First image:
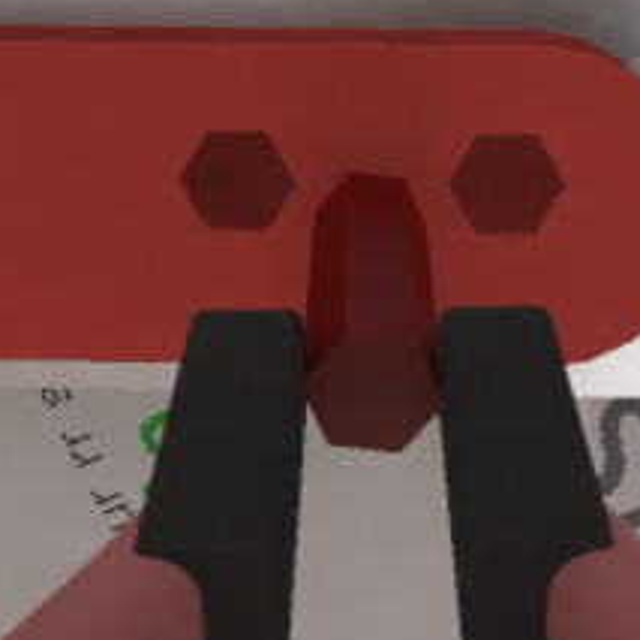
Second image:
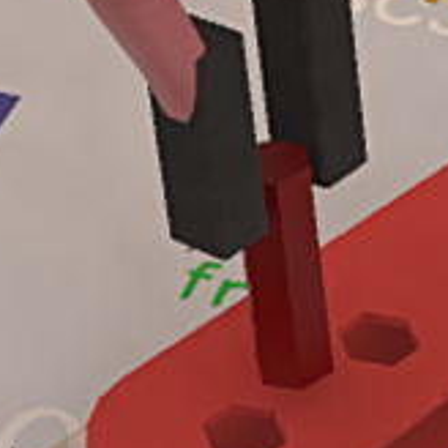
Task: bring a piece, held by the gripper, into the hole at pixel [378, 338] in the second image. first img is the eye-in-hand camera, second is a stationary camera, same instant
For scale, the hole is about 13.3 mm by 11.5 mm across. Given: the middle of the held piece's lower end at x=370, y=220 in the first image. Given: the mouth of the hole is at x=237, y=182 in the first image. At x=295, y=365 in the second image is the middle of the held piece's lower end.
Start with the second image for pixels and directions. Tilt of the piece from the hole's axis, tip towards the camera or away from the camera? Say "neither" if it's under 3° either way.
Towards
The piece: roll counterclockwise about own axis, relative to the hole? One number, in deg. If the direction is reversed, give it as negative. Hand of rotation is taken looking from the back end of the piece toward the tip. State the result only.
-8
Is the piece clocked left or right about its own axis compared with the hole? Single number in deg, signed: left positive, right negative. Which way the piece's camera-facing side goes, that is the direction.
8
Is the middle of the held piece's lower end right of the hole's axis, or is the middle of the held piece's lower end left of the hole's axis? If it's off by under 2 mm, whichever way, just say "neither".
Left
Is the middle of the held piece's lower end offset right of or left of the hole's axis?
Left
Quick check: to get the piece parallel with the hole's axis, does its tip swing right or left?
Left
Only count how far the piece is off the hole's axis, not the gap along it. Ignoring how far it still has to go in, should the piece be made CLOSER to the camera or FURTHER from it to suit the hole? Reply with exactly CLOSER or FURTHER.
FURTHER
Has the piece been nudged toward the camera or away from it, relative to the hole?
Toward it
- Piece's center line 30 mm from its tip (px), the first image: x=372, y=358
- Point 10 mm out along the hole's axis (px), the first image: x=224, y=203
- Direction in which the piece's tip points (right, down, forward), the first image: [-0.01, -0.38, 0.93]
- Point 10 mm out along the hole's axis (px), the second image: x=383, y=288
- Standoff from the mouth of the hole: 0.13 cm
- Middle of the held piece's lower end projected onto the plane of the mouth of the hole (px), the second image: x=294, y=372
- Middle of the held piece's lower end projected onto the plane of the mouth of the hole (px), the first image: x=371, y=217
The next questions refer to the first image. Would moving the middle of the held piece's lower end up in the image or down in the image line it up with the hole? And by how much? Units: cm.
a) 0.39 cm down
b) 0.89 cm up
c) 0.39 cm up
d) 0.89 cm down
c
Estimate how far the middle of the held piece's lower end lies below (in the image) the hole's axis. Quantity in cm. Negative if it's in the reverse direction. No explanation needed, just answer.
0.39
